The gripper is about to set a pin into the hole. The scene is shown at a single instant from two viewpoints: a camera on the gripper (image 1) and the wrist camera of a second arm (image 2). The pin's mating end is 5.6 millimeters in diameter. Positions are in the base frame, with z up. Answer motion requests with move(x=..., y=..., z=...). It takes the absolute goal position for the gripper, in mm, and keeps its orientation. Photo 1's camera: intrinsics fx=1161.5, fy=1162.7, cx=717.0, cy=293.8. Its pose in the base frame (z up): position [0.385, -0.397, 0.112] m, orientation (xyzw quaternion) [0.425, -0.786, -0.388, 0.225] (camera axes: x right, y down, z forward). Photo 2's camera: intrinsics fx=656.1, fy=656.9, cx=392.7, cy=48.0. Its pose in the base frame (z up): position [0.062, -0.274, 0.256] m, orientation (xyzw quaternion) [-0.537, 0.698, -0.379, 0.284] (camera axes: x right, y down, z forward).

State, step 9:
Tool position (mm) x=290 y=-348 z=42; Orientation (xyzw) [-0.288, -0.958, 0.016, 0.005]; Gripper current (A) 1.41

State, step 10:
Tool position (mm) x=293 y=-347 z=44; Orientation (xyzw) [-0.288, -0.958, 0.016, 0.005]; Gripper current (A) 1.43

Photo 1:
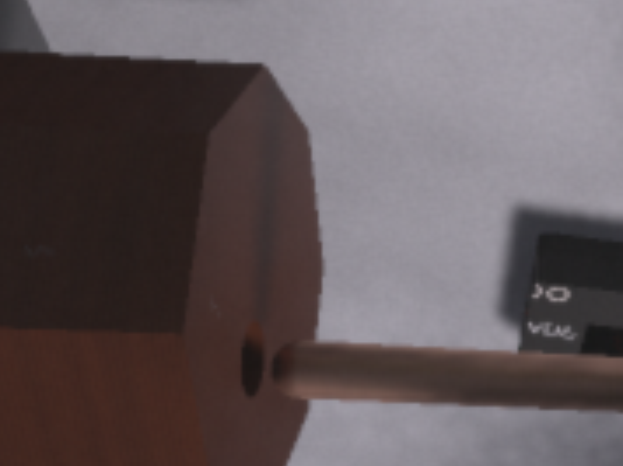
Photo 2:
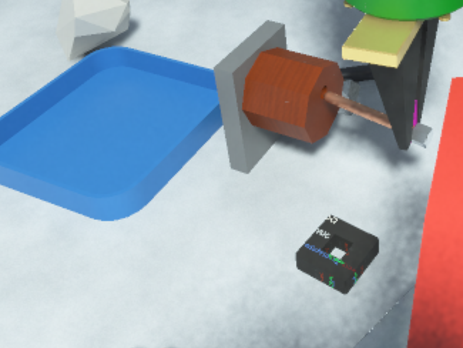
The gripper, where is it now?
x=293 y=-347 z=44

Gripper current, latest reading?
1.43 A

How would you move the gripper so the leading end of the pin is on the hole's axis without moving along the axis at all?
move(x=294, y=-348, z=44)

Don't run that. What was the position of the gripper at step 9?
x=290 y=-348 z=42
